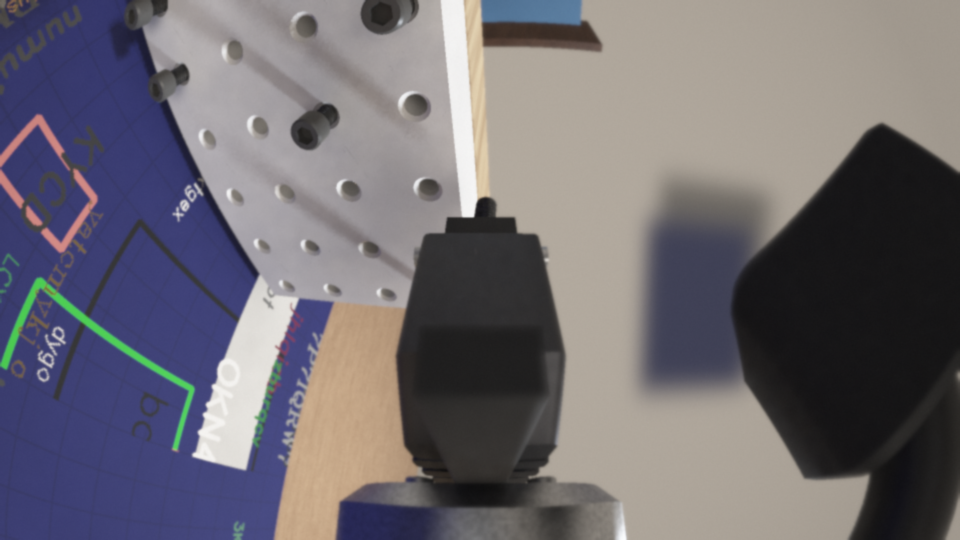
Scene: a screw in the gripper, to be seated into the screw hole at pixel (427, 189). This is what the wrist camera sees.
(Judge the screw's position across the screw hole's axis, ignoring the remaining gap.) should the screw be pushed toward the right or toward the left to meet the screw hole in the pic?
toward the left
